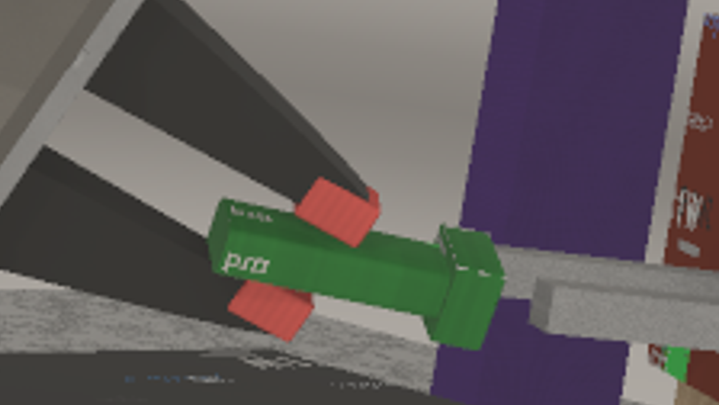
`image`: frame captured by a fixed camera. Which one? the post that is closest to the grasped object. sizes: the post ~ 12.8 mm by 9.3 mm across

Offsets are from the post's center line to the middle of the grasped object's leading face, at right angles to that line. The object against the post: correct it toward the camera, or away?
toward the camera
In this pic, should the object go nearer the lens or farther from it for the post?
Nearer
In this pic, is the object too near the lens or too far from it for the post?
Too far
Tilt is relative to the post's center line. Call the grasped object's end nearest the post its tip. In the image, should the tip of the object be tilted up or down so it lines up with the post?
up
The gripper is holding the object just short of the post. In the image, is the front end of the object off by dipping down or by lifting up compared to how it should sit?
down
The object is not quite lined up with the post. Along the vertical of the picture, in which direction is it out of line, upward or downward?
Upward
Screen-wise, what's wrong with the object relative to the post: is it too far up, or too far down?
It's too far up on the screen.
